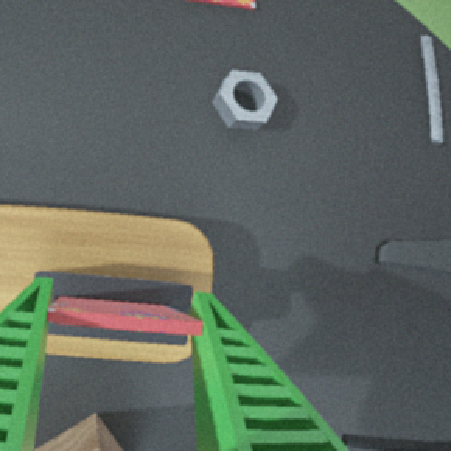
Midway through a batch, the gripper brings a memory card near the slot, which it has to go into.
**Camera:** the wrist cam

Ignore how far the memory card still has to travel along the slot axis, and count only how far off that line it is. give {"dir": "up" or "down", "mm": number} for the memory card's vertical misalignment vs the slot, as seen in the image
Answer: {"dir": "up", "mm": 1}
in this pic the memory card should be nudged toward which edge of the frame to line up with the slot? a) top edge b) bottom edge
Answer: b
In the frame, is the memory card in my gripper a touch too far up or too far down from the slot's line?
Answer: up
